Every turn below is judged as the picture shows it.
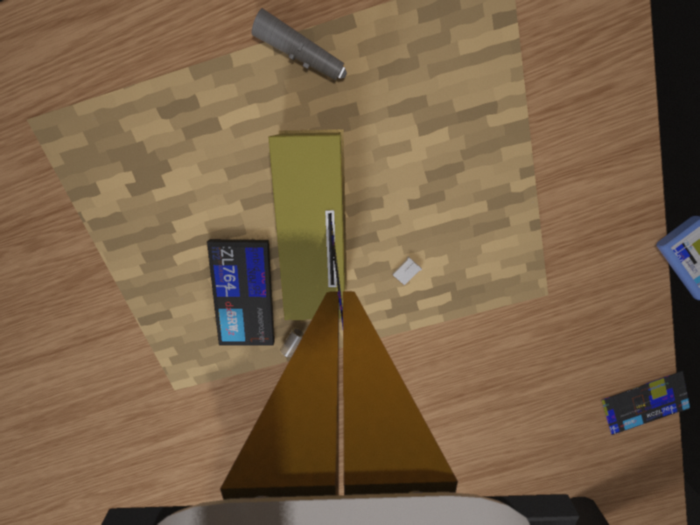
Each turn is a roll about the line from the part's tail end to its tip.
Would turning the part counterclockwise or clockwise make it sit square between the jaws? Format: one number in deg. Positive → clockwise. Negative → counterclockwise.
5.2
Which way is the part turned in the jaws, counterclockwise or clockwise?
counterclockwise
